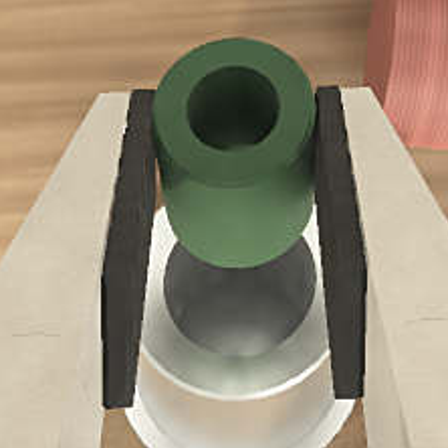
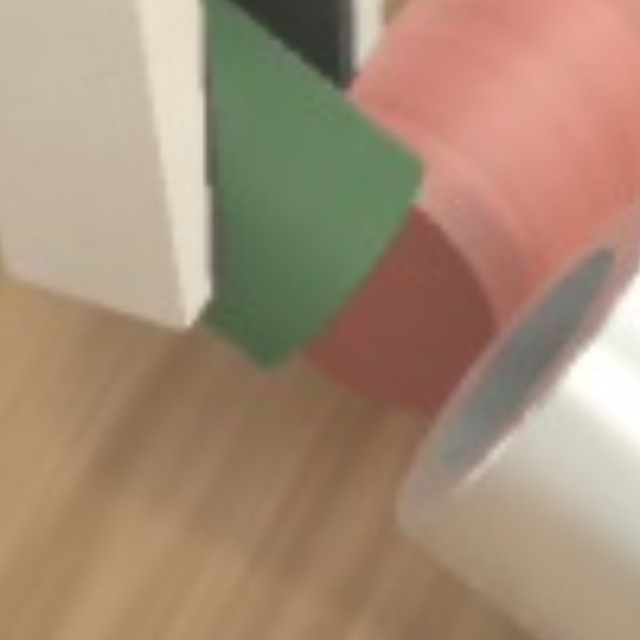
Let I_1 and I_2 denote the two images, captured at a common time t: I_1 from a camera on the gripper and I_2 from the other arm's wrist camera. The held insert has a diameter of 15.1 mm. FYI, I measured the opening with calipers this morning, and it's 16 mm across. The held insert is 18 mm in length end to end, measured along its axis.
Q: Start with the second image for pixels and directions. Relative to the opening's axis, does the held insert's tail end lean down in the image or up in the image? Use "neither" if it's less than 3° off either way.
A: neither
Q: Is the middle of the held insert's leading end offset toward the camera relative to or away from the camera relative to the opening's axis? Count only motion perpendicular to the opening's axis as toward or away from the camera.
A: away
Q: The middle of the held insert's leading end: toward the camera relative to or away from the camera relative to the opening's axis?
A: away
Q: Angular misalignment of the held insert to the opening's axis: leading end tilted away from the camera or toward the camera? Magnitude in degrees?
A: away, 2°
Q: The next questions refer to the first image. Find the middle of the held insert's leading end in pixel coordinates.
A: [240, 193]
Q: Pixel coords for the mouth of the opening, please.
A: [240, 278]
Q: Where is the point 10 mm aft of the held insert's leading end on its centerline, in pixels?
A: [236, 147]
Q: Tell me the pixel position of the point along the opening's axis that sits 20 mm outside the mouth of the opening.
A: [239, 187]
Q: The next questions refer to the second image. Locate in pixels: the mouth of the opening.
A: [524, 357]
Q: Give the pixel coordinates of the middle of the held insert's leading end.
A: [341, 263]
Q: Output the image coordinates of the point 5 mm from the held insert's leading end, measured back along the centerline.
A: [273, 208]
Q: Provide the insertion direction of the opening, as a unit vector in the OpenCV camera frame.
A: [0.76, 0.59, 0.29]
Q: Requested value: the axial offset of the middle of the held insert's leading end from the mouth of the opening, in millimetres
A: 11.1 mm
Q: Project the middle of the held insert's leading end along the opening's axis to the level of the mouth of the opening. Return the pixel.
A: [490, 384]
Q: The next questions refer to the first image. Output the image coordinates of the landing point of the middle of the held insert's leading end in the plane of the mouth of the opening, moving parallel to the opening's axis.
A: [240, 242]
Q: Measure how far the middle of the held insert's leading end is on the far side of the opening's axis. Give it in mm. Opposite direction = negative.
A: 3.9
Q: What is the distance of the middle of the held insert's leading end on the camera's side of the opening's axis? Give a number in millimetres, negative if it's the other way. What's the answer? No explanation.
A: -3.9
